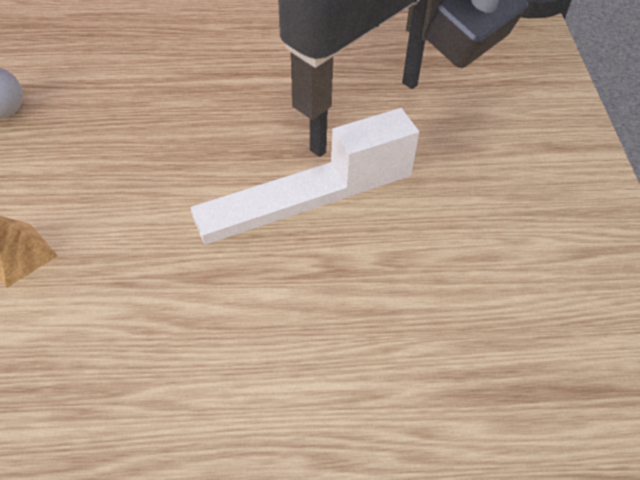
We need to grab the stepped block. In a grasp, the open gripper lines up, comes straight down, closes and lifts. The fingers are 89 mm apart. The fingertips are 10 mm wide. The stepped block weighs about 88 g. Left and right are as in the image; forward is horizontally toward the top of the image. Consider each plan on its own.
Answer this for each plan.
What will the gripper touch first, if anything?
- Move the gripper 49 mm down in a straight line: The stepped block
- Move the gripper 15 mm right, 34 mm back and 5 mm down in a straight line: Nothing
